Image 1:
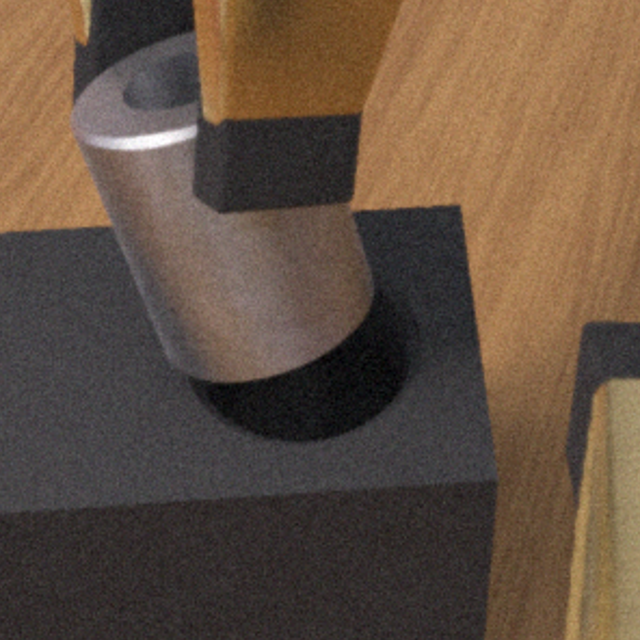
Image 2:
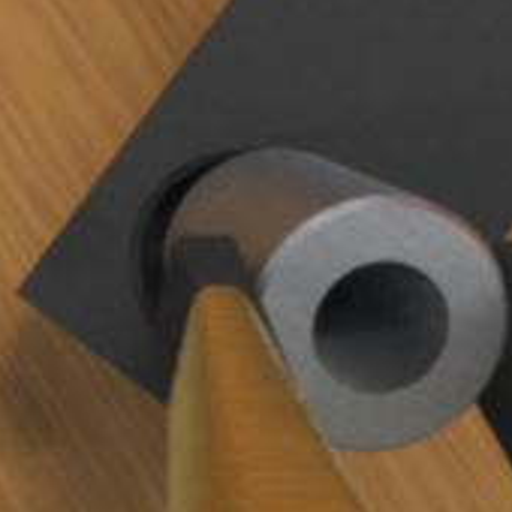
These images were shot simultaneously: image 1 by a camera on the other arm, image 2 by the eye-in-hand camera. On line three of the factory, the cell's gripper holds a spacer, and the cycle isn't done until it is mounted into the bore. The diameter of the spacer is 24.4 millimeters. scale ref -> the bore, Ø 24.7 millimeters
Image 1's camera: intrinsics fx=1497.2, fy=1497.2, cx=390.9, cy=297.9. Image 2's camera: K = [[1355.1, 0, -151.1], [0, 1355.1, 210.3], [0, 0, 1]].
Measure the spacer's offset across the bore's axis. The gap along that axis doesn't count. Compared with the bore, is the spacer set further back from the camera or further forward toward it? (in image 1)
Further back
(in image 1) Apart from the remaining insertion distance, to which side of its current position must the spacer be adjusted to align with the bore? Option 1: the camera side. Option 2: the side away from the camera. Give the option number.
1
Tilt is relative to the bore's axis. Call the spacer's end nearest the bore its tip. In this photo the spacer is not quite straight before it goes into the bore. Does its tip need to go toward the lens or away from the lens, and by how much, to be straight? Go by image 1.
Away from the lens, 18.5°
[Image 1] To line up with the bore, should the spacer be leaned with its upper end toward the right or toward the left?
Its upper end should be leaned toward the right.
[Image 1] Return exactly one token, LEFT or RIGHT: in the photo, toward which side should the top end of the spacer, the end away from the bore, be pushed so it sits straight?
RIGHT
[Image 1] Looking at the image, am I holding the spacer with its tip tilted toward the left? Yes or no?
No
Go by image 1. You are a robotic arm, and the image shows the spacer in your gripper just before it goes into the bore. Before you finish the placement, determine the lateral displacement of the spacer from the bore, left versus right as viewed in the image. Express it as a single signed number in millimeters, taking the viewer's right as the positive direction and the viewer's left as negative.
-3 mm
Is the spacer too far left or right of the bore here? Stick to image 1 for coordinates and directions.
left
